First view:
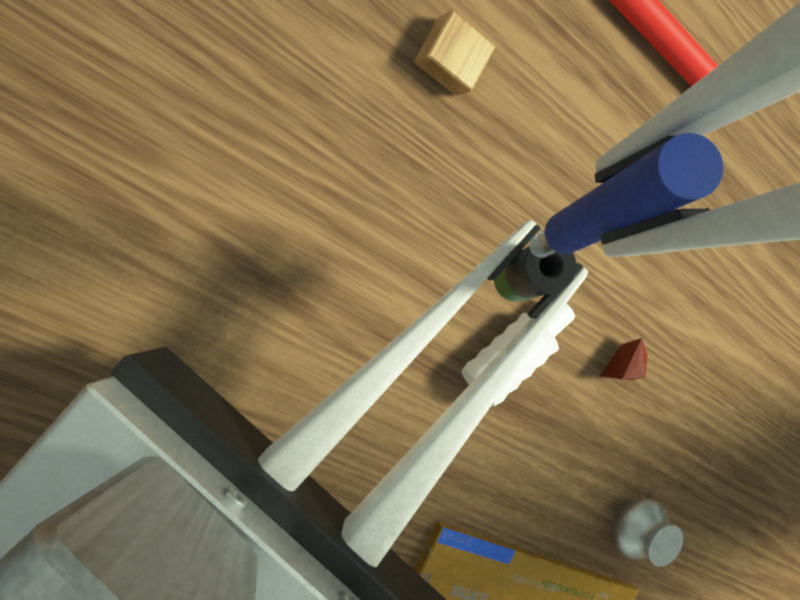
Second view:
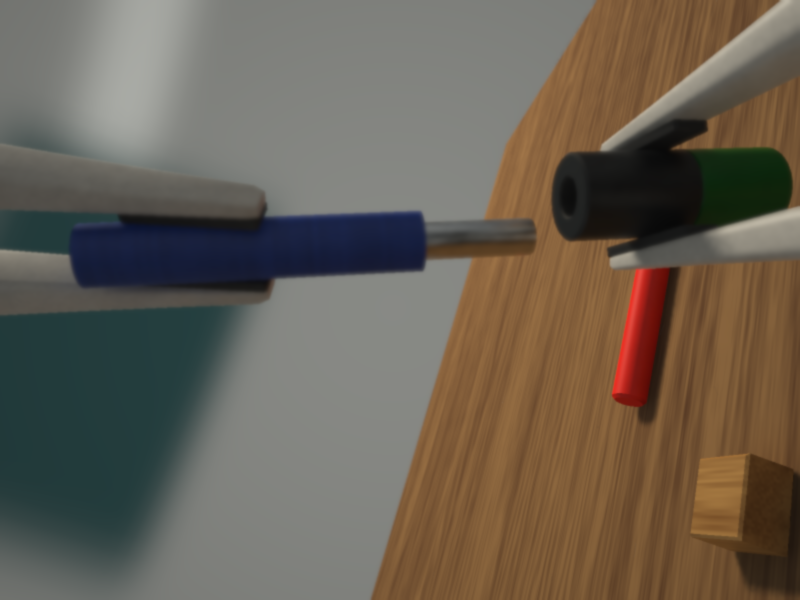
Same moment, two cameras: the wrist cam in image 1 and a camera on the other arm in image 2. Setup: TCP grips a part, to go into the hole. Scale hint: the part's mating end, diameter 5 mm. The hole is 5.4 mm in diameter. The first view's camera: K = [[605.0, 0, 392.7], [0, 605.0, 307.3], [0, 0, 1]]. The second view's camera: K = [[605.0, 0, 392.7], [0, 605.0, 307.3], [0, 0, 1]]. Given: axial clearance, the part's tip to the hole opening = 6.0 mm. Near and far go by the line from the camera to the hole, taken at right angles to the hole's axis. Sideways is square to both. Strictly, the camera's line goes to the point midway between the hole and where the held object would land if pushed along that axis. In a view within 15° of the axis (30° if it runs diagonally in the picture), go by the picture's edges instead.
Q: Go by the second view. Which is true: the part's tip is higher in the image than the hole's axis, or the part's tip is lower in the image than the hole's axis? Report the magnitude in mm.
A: lower, 5 mm
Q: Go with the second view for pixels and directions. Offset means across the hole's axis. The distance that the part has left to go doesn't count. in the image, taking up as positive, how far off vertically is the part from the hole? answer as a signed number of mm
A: -5 mm
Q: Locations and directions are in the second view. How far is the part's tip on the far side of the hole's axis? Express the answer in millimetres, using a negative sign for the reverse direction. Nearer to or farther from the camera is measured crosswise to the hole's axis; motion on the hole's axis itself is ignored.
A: -1
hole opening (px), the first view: (550,265)
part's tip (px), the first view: (540,245)
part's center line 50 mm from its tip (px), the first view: (658,183)
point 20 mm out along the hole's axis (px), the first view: (585,251)
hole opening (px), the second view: (567,197)
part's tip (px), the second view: (530,236)
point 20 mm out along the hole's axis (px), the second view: (425,202)
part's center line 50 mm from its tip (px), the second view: (145,253)
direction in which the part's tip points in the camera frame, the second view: [0.99, -0.06, 0.13]
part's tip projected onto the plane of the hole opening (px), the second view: (571,234)
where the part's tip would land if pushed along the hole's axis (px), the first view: (532,250)
